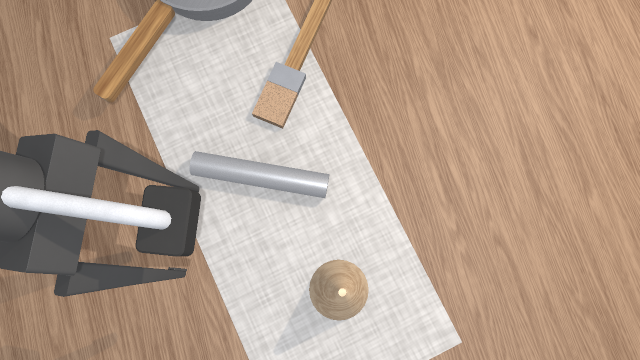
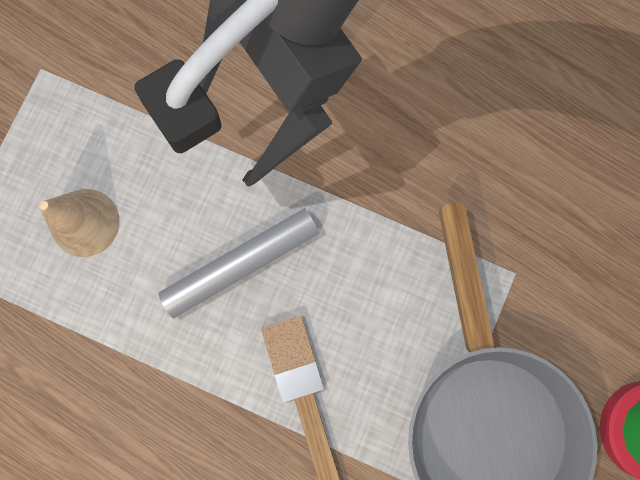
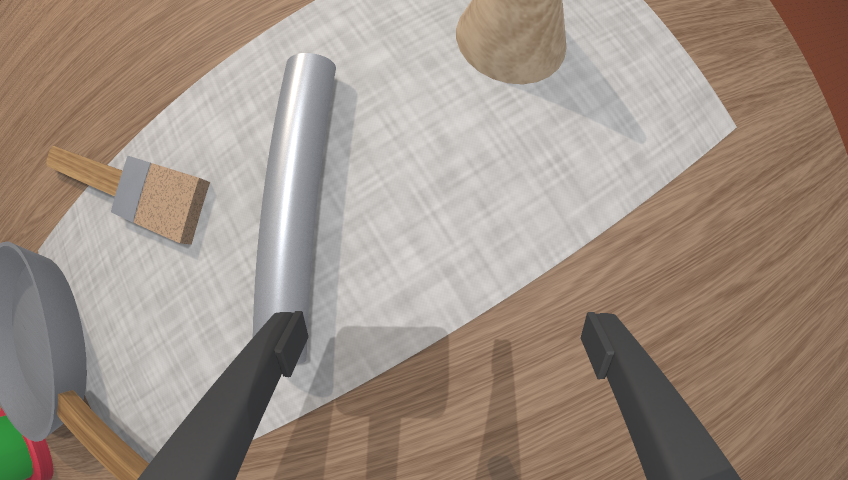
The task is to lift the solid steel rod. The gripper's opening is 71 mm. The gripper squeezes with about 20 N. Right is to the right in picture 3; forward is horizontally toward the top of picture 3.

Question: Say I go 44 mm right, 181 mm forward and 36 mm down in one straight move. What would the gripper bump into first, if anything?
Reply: Nothing
